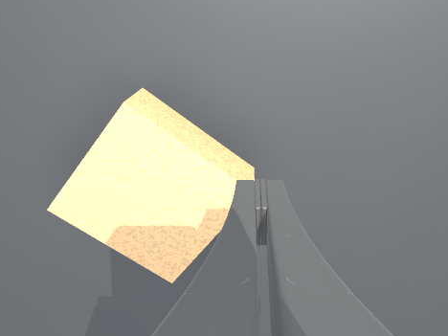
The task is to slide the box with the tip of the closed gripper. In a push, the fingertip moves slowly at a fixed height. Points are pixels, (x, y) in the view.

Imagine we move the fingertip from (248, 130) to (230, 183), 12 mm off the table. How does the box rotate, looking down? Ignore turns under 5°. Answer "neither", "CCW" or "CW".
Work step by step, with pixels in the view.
In the view, it goes mostly down.
The center of mass is at (157, 187). Projected to the push's height, it's at (159, 183).
The push's line passes right of the center of mass.
Pushing down, right of the center of mass, turns it clockwise.
Answer: CW
